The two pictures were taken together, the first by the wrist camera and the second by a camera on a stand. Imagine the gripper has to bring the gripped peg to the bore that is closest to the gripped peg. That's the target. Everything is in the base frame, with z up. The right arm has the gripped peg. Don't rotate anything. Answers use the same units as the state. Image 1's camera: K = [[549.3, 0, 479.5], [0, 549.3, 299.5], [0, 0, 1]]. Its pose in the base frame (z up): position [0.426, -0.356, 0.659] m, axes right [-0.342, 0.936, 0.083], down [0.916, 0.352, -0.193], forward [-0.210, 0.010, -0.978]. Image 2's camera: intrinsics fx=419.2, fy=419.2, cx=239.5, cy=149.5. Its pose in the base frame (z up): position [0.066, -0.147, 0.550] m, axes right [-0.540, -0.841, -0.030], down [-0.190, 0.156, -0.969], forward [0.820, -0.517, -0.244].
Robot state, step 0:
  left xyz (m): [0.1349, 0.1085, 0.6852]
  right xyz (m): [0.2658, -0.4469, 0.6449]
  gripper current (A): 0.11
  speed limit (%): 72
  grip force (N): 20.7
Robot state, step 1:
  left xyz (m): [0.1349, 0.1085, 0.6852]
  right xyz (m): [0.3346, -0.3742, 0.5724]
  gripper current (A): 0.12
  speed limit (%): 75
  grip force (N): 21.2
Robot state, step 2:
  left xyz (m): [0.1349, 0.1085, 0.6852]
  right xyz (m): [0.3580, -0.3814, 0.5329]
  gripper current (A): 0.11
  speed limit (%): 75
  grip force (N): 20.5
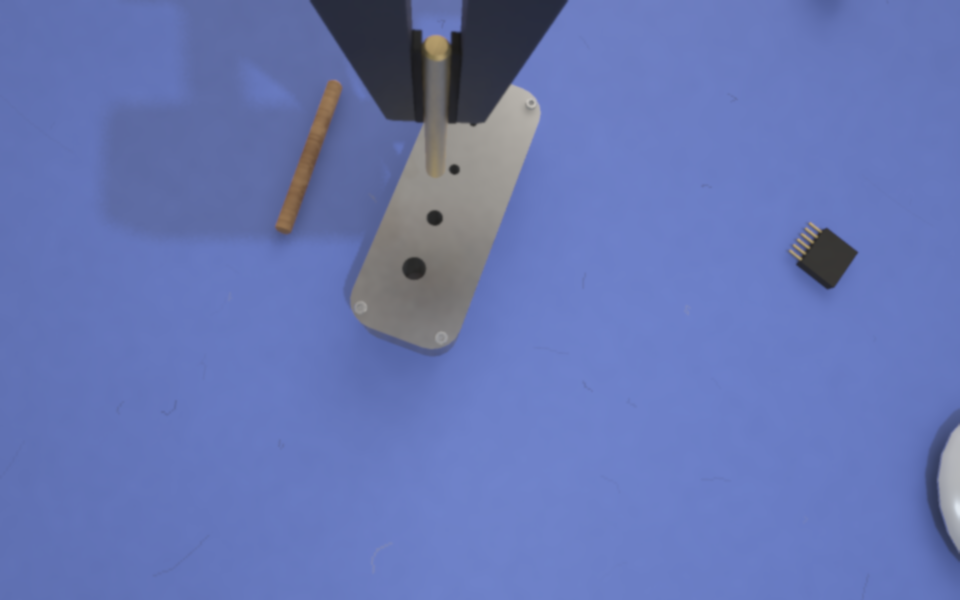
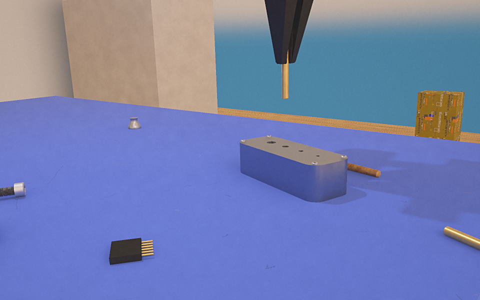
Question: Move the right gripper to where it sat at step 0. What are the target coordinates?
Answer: [0.2658, -0.4469, 0.6449]
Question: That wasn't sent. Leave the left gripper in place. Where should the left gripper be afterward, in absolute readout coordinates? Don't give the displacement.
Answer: [0.1349, 0.1085, 0.6852]
